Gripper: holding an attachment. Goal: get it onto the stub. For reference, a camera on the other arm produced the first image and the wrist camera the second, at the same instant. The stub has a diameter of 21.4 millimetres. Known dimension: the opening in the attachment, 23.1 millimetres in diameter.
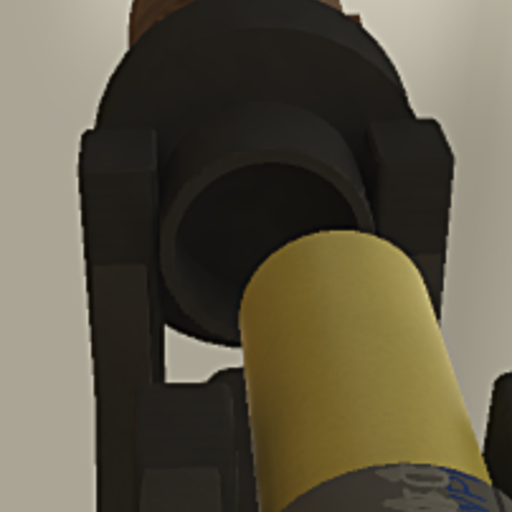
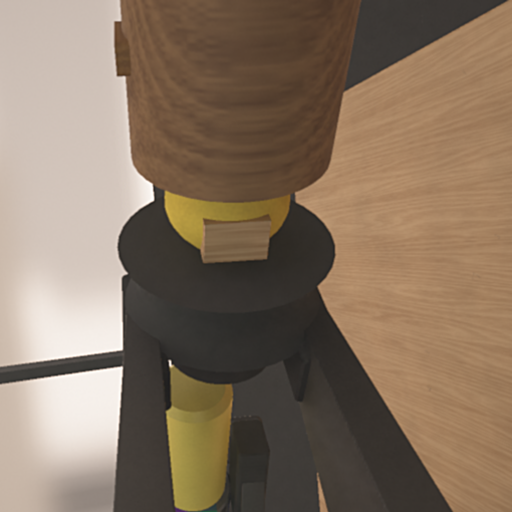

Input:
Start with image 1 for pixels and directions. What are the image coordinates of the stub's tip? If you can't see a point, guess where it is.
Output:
(331,308)
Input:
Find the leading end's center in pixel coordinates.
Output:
(267,251)
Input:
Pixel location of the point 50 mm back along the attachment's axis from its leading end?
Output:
(245,104)
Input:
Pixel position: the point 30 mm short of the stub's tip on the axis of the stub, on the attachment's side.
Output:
(308,199)
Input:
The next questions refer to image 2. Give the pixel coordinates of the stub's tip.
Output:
(192,385)
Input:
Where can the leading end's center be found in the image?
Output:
(218,343)
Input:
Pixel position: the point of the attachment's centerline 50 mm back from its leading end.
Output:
(228,158)
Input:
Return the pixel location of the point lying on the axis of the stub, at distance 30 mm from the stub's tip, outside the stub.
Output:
(193,301)
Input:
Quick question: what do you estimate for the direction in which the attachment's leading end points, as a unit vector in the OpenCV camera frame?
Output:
[0.04, 0.75, 0.66]
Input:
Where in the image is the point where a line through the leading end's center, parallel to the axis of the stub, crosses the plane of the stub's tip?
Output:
(216,384)
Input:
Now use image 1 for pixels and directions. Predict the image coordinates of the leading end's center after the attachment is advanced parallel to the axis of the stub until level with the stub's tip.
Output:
(276,311)
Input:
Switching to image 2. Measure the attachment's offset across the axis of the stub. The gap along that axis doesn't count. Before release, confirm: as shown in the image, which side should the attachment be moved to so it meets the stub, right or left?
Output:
Left
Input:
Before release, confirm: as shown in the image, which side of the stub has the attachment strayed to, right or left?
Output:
Right
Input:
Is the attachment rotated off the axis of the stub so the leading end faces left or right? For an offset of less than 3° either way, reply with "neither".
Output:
neither
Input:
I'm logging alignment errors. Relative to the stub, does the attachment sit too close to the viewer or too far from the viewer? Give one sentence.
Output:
It sits too far from the viewer.
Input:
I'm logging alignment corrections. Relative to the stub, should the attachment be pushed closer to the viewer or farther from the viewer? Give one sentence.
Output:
It should be pushed closer to the viewer.
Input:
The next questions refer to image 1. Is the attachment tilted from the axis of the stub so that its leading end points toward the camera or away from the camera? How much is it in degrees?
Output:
0°
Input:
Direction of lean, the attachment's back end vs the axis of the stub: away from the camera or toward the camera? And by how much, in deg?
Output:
0°
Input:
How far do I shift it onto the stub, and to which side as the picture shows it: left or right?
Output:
6 mm to the right
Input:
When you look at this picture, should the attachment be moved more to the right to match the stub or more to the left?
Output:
right
